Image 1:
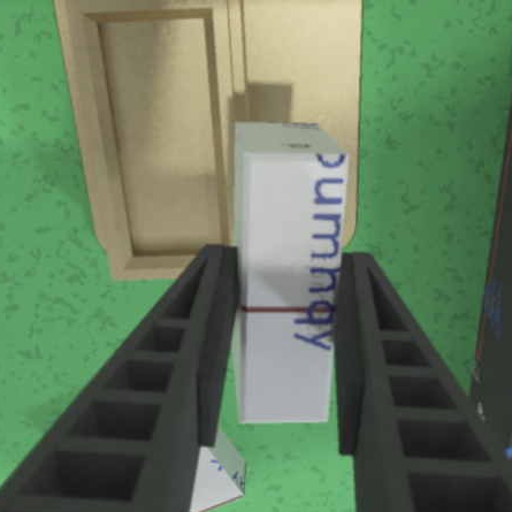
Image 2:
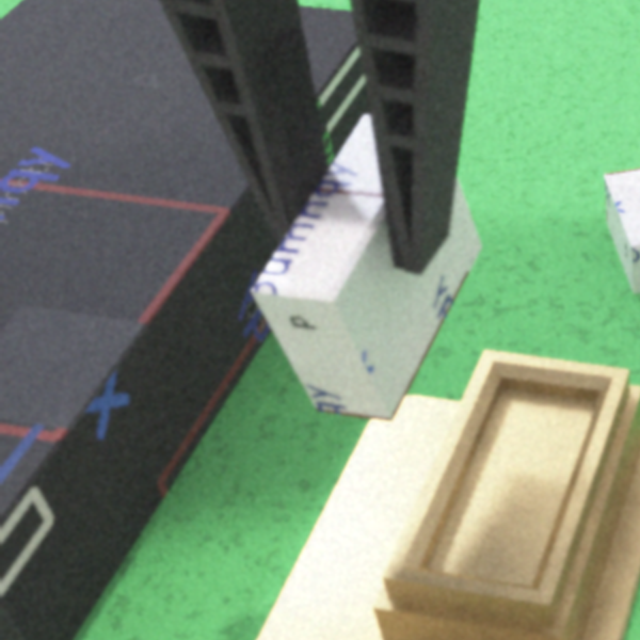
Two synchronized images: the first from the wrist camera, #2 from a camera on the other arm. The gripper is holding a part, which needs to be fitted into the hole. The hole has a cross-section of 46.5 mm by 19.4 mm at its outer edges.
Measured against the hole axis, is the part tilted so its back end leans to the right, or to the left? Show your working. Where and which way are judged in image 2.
Leading end at (404, 329)
20 mm back along its center line: (367, 243)
If it were straight, that would be at (384, 235)
The difference has a component of 17.8 px to the left
At about 6.33 px/mm, that's 17.8 / 6.33 = 2.8 mm
Its back end leans asin(2.8 / 20) = 8° that way, so its leading end points to the right
Answer: left
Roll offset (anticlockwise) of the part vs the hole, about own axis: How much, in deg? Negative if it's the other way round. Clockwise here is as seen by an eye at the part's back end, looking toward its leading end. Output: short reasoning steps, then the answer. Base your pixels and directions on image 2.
Across its leading end, its midline runs from (373, 325) to (436, 332)
Matched to the hole, that would run from (372, 327) to (437, 330)
So it's rolled about 4° clockwise
Answer: -4
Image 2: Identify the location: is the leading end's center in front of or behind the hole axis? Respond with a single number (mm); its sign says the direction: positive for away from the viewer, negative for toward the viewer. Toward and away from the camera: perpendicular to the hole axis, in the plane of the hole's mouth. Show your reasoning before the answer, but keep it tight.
Image 2: leading end at (404, 329), hole at (514, 466)
Image 1: leading end at (271, 239), hole at (163, 151)
Let g be the gap along the axis, d the offset away from image 2's camera, and s the offset to the right in image 2
s ≈ -14.1 mm
In image 2 it looks 26.2 mm out along the axis: 0.68 g + 0.73 d + 0.03 s = 26.2
In image 1 it looks 23.6 mm across the axis (right is positive): 0.83 d - 0.55 s = 23.6
Solving: g = 18.7 mm, d = 19.1 mm
Answer: 19.1
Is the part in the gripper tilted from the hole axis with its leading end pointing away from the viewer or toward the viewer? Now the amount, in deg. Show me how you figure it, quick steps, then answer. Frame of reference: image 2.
If it were straight, the part would be seen about 50° from end-on
It's seen about 47° from end-on
Its back end leans 50 - 47 = 3° toward the viewer, so its leading end points away from the viewer
Answer: away, 3 degrees
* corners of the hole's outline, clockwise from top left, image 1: (94, 24), (202, 20), (221, 258), (130, 261)
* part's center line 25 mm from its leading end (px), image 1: (286, 289)
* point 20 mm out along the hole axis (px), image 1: (146, 186)
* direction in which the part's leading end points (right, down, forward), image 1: [-0.08, -0.41, 0.91]
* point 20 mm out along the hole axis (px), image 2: (501, 383)
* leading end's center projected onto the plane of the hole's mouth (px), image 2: (421, 405)
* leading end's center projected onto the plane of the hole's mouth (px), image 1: (272, 201)
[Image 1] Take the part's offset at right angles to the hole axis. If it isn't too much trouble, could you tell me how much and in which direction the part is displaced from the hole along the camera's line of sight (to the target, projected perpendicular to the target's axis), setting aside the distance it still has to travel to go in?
4.6 mm away from the camera
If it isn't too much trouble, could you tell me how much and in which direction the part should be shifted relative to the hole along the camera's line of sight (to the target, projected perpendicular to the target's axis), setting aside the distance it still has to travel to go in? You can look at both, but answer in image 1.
4.6 mm toward the camera
